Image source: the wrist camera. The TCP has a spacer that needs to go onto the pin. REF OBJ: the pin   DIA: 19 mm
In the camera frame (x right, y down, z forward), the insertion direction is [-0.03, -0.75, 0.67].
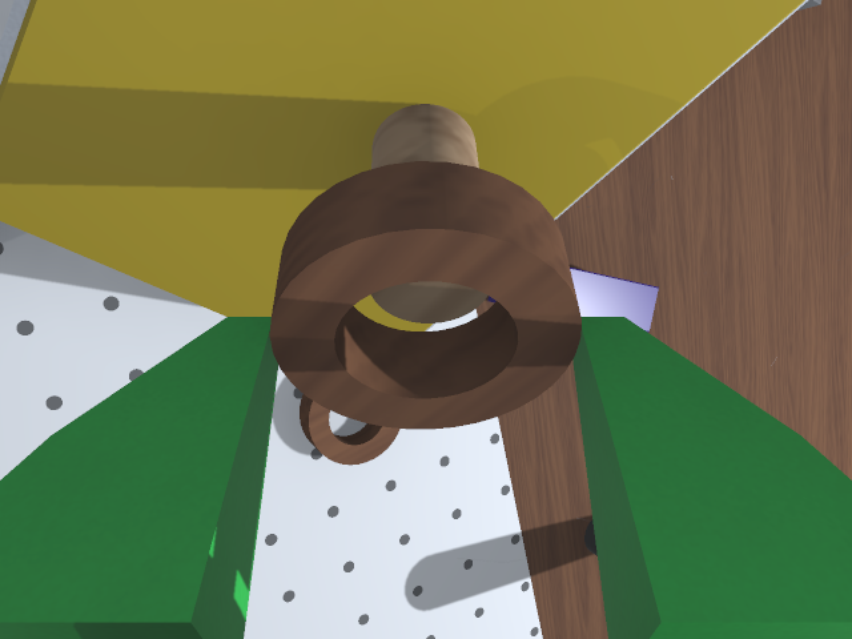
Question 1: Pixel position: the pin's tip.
(430, 281)

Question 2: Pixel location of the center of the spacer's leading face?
(424, 277)

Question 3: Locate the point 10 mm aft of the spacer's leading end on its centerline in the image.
(425, 328)

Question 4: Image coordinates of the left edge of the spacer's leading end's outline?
(283, 283)

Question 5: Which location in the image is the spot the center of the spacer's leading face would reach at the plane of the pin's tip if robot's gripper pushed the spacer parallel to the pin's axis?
(423, 275)

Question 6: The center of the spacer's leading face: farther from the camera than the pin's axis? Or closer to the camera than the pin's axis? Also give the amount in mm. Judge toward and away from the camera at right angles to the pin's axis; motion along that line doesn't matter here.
Closer, 1.3 mm

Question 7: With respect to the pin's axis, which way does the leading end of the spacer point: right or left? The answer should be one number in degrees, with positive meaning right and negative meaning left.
0

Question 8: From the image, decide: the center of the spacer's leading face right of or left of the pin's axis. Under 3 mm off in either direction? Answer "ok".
ok

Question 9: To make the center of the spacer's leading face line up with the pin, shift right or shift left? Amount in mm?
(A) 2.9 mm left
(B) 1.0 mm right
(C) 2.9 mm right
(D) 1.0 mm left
B

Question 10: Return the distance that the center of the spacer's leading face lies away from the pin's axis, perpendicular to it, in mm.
1.6 mm
